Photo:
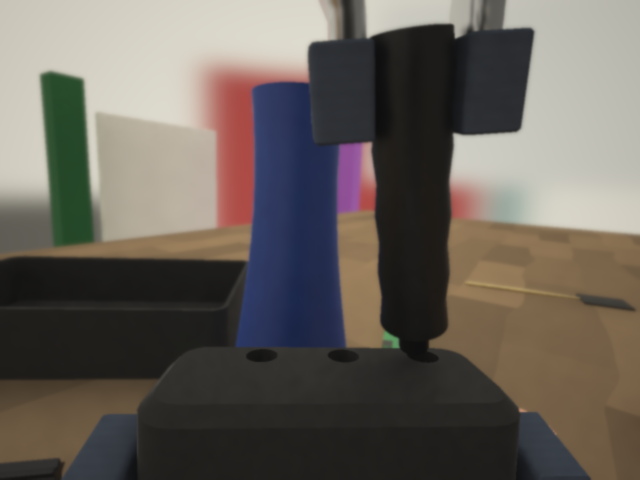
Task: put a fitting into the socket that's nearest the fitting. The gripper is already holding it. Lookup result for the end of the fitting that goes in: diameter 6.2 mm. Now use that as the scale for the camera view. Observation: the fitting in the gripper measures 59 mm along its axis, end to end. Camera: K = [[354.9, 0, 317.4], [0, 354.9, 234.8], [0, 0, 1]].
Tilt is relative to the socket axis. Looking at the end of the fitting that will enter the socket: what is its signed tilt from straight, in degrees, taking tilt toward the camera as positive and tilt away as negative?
-19.0°

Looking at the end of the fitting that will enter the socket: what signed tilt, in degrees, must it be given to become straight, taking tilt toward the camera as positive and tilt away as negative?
19.0°

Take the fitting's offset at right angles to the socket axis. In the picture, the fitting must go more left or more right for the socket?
More right

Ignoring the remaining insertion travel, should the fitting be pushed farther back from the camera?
Yes.

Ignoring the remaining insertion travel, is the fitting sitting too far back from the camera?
No.

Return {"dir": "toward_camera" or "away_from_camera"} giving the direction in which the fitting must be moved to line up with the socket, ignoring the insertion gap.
{"dir": "away_from_camera"}

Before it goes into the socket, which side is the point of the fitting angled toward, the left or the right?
It's angled toward the right.

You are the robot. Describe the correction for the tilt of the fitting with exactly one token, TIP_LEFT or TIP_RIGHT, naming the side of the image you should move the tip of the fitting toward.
TIP_LEFT

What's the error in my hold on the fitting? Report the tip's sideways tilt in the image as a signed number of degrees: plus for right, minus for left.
2.5°
